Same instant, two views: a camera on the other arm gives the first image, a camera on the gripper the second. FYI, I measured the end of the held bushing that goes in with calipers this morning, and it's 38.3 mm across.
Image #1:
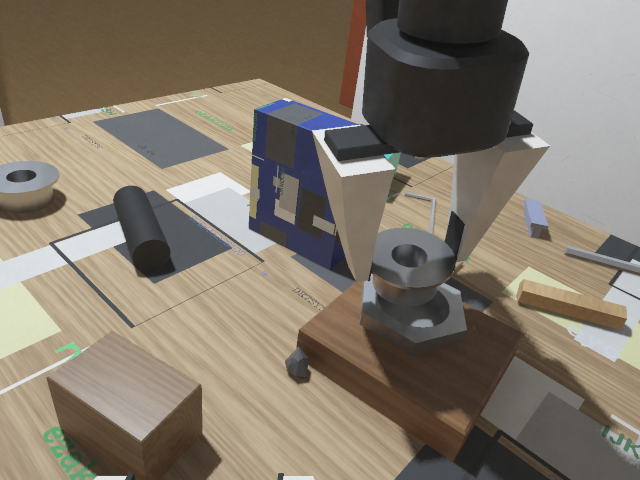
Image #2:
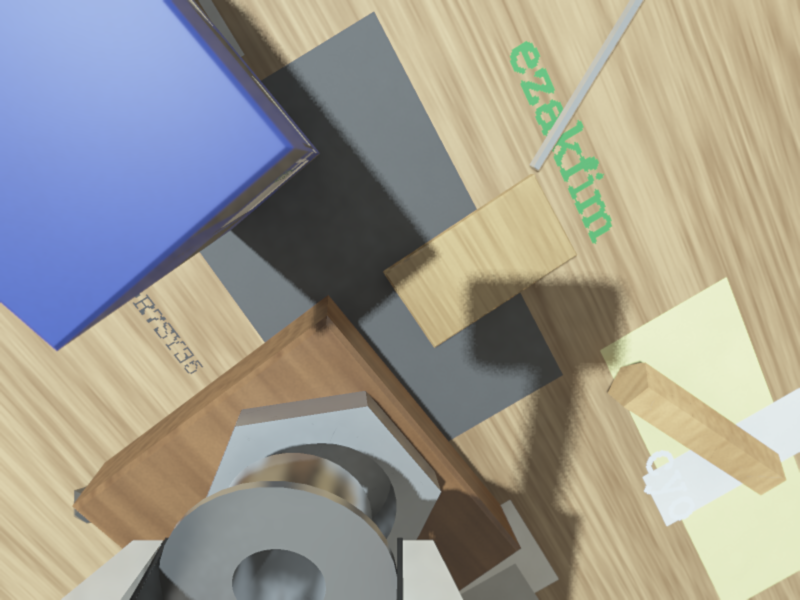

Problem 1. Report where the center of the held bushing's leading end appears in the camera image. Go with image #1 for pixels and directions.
(404, 282)

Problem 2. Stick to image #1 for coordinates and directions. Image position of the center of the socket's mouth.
(413, 301)

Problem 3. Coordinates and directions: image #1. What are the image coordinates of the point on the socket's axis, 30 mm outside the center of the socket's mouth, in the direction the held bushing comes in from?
(425, 261)

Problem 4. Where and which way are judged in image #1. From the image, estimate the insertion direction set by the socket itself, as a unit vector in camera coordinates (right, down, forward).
[-0.12, 0.82, 0.56]

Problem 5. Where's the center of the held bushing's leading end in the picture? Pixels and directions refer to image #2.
(297, 516)

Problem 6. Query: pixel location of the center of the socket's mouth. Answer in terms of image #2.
(319, 512)

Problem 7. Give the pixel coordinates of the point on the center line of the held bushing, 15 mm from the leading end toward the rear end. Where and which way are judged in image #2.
(285, 563)

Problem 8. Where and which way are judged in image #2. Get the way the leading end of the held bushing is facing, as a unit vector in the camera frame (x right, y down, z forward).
[0.00, -0.31, 0.95]

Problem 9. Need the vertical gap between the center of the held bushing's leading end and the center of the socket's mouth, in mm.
9.5

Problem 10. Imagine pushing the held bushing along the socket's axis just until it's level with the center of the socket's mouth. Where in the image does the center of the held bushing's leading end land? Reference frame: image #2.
(300, 493)

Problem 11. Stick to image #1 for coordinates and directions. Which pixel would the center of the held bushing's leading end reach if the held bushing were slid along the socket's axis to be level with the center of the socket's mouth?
(401, 295)

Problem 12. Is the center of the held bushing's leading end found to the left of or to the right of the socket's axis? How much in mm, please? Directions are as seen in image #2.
5.6 mm left

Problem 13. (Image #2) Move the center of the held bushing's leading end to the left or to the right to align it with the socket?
Right

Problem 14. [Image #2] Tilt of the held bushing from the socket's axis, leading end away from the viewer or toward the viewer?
Toward

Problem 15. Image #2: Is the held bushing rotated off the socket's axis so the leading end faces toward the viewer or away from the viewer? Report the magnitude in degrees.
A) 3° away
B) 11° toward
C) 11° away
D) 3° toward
D

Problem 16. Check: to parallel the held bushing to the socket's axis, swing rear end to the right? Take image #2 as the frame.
Yes

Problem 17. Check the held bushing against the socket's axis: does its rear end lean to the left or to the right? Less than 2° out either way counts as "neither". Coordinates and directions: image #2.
Left

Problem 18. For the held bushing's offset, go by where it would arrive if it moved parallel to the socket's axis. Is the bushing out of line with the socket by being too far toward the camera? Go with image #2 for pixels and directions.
Yes

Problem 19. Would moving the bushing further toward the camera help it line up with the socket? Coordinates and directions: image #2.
No

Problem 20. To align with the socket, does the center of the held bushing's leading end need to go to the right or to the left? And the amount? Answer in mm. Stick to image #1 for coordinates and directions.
7.8 mm right
